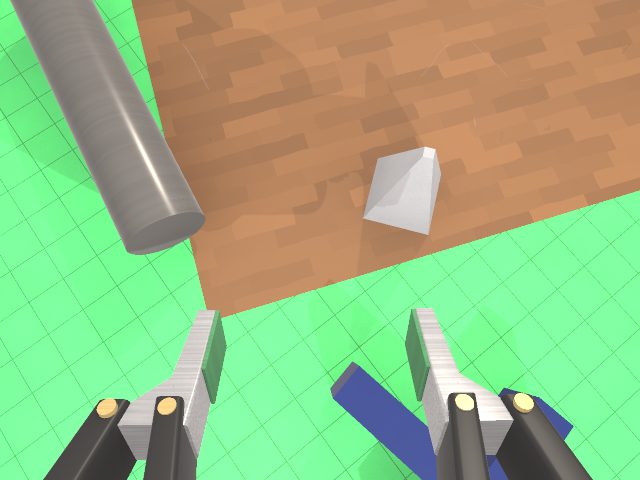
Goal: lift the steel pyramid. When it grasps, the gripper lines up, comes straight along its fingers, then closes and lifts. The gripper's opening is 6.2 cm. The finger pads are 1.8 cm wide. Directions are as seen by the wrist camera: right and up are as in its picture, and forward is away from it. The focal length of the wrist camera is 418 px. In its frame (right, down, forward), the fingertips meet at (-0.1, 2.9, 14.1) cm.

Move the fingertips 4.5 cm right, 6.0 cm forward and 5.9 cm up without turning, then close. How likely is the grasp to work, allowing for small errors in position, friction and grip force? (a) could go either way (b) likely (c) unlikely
a

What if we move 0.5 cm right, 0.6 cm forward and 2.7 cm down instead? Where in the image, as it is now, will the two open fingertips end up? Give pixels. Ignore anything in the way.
(242, 401) and (419, 399)
